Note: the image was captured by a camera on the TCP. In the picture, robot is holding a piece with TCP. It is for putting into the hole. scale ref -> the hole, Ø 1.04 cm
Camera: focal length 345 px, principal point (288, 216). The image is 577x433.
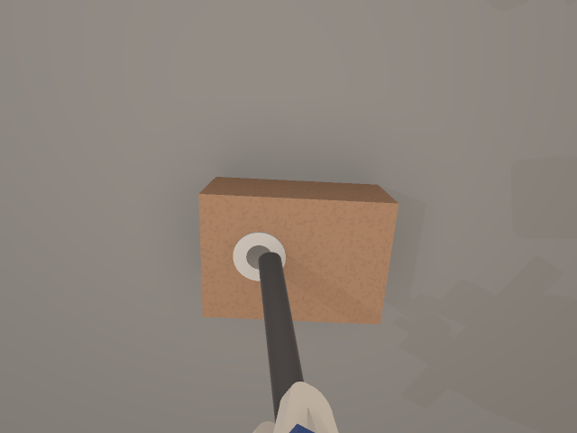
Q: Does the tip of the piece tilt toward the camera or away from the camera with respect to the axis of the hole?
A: toward
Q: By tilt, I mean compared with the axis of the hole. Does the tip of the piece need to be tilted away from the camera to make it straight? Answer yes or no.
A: yes
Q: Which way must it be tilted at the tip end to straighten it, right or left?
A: right
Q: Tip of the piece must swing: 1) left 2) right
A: 2
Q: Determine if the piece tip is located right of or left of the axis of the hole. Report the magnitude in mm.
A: right, 4.3 mm
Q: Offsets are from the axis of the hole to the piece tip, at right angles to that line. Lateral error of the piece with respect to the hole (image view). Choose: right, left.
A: Right
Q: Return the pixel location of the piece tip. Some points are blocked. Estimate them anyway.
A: (269, 260)
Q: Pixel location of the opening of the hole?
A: (259, 257)
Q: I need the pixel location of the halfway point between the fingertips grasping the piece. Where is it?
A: (288, 410)
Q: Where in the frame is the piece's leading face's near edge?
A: (271, 252)
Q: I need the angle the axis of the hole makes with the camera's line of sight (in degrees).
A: 25°
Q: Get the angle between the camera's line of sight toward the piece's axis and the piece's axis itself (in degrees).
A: 43°
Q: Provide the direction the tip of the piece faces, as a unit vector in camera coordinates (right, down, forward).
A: [-0.14, -0.58, 0.80]
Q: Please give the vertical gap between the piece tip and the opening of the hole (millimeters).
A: 1.7 mm
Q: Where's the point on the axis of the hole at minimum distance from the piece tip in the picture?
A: (259, 259)
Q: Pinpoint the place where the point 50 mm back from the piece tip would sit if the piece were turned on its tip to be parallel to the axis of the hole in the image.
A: (259, 344)
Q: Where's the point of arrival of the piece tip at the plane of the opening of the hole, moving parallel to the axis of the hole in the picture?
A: (269, 258)
